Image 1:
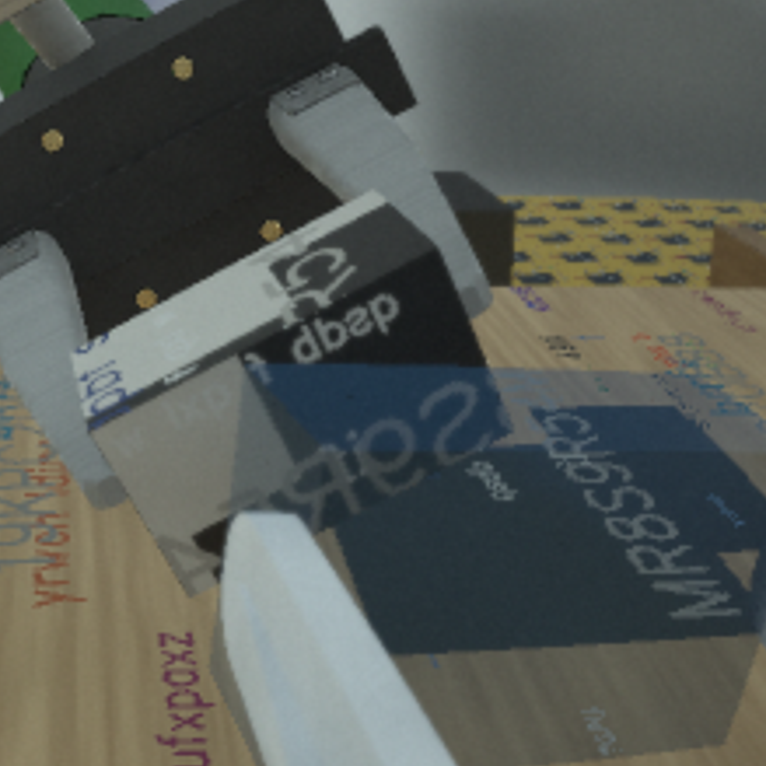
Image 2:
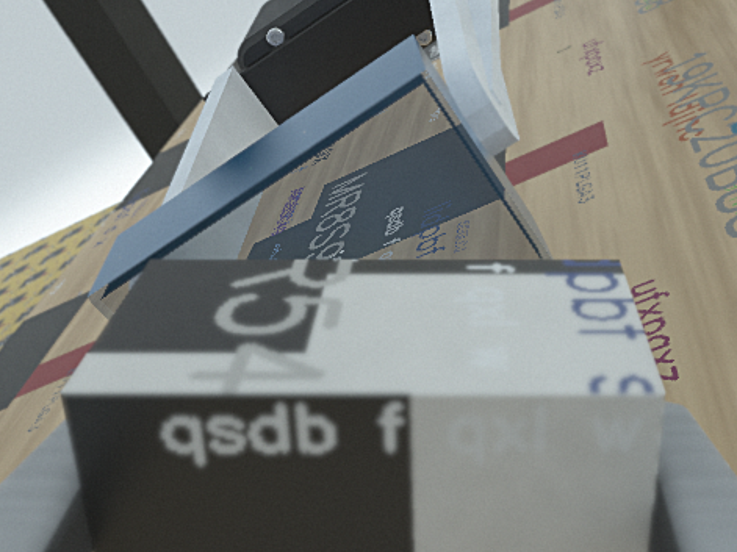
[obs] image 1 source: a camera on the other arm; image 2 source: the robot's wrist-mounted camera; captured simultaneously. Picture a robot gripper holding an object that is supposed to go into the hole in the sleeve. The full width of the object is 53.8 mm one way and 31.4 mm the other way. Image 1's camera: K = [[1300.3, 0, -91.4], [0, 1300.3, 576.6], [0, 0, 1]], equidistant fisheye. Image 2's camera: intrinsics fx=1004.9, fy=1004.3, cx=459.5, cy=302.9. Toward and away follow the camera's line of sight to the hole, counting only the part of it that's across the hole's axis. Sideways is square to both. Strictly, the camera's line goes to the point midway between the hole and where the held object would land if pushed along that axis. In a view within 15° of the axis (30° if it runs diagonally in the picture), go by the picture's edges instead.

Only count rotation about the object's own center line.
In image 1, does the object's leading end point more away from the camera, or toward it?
toward
